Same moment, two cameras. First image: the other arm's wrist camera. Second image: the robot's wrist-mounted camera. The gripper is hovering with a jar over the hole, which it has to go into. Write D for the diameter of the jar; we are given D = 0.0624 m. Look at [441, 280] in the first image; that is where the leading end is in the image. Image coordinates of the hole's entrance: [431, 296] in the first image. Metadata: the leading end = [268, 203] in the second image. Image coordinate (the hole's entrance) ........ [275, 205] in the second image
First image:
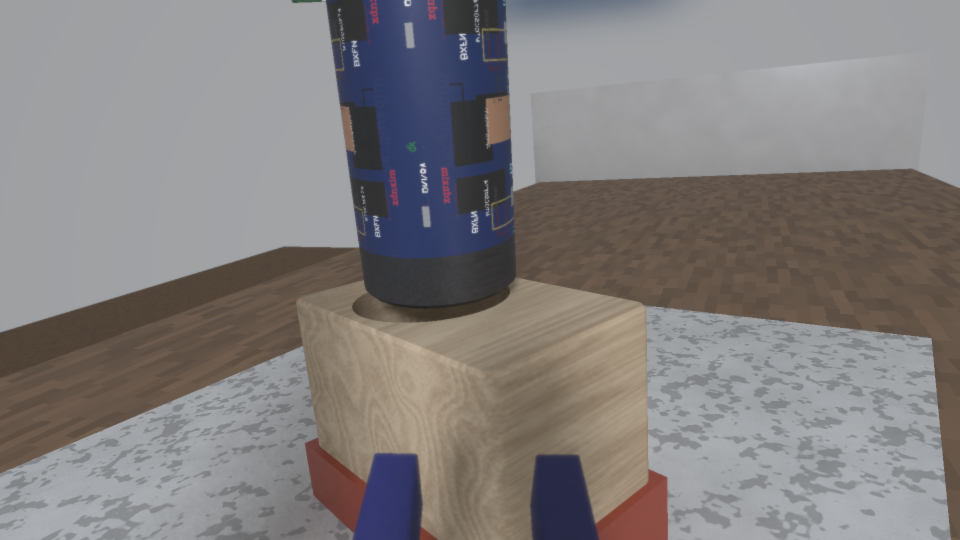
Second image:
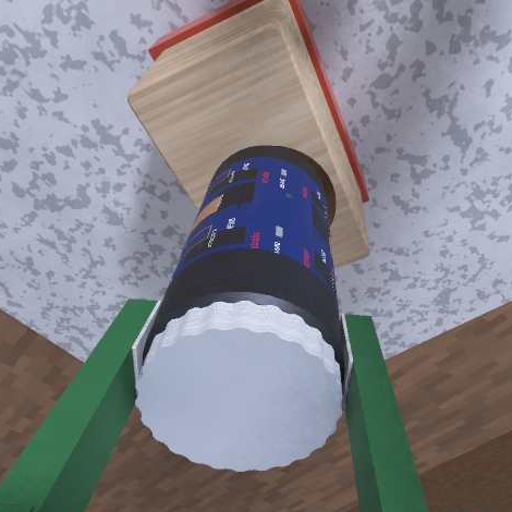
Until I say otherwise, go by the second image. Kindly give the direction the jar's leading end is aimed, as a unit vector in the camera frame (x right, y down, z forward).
[-0.03, -0.60, 0.80]
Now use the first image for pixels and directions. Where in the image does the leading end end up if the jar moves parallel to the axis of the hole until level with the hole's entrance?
[443, 297]
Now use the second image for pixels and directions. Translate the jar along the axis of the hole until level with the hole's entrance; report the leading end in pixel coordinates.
[268, 197]
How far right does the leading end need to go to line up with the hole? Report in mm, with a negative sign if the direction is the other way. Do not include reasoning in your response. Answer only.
4.3
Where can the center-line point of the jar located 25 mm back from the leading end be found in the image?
[265, 224]
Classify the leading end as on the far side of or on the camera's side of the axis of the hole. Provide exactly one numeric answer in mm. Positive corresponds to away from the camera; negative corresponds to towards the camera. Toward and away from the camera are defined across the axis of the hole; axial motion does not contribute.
-4.3
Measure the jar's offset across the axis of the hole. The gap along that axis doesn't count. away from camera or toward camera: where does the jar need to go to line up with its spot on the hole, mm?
away from camera, 4.3 mm
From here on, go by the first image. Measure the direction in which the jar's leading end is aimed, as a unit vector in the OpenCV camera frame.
[0.06, 0.94, 0.34]
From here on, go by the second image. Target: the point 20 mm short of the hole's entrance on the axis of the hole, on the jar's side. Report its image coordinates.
[274, 224]
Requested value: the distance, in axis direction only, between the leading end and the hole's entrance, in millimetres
7.5
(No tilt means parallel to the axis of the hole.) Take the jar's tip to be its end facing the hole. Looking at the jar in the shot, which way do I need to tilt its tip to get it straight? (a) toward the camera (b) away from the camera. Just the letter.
a
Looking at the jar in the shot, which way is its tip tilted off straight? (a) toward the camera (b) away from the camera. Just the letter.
b
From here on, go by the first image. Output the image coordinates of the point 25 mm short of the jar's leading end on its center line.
[436, 221]
